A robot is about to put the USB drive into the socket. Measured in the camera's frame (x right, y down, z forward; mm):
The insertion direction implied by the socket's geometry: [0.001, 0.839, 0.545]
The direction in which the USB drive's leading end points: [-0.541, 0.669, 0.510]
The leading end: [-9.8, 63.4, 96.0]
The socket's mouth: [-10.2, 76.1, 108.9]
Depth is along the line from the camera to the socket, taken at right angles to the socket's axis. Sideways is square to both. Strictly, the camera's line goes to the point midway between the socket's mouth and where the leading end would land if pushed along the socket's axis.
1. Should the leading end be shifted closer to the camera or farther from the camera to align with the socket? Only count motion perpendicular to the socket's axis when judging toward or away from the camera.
Farther

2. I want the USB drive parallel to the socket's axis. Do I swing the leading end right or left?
Right

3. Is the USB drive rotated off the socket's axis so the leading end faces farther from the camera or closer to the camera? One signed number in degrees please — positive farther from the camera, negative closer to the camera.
12
